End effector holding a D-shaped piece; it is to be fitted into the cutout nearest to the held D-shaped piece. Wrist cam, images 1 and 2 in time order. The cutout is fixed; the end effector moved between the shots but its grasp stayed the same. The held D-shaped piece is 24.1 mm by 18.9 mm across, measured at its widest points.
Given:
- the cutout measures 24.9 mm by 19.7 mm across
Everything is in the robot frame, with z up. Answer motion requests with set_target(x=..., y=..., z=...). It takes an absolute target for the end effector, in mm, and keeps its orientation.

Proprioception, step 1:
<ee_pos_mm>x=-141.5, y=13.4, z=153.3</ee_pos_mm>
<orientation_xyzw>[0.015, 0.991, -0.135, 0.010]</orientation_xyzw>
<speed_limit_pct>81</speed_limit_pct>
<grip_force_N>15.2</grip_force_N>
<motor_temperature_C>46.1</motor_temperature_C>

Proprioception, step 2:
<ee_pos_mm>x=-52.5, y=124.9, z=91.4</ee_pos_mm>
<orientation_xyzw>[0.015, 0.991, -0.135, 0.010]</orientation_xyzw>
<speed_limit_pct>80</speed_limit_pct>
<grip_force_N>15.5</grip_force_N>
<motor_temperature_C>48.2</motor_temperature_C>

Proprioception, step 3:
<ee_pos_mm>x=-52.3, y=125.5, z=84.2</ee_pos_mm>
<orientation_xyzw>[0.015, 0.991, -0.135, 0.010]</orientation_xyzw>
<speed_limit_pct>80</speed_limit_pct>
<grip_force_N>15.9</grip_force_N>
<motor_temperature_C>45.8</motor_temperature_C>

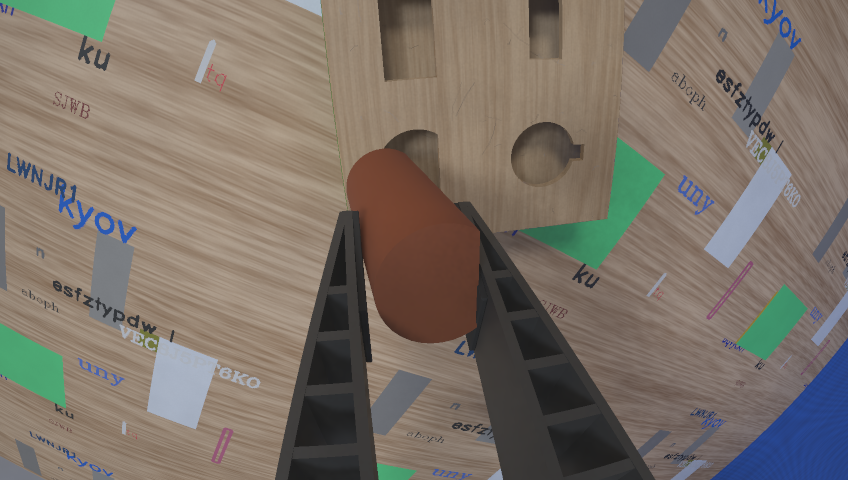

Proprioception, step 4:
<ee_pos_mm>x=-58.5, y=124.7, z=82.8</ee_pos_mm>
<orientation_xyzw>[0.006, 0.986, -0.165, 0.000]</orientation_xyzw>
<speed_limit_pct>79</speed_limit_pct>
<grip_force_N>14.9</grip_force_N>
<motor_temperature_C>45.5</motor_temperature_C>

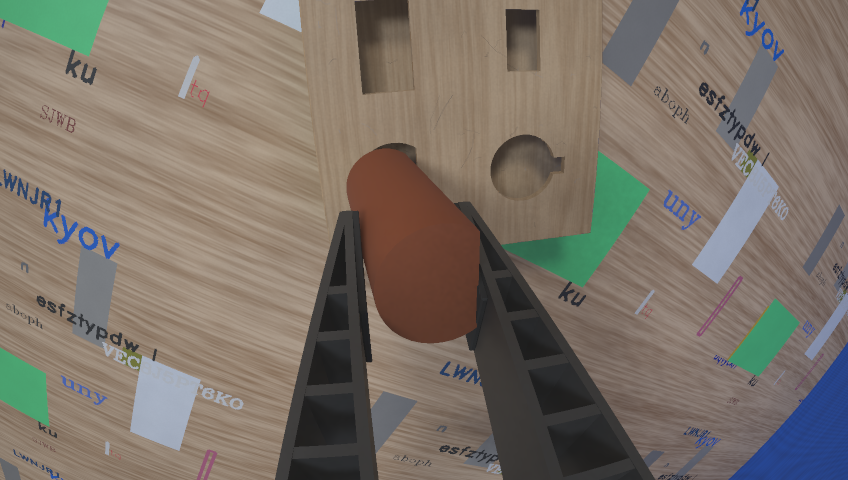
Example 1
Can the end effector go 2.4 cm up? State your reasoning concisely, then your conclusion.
Now at x=-58.5, y=124.7, z=82.8
Move by x=0.0, y=0.0, z=24.0
x: -58.5 + 0.0 = -58.5
y: 124.7 + 0.0 = 124.7
z: 82.8 + 24.0 = 106.8
=> set_target(x=-58.5, y=124.7, z=106.8)

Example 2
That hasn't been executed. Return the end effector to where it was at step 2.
set_target(x=-52.5, y=124.9, z=91.4)

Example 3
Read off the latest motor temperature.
45.5 C
